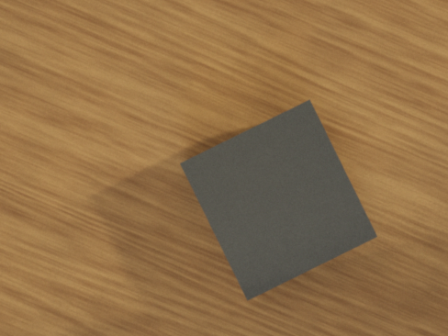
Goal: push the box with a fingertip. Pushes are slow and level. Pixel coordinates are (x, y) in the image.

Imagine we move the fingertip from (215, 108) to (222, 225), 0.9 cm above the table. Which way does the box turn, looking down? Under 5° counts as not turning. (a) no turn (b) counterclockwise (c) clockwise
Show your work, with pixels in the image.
In the image, it goes mostly down.
The center of mass is at (277, 200).
The push's line passes left of the center of mass.
Pushing down, left of the center of mass, turns it counterclockwise.
Answer: b
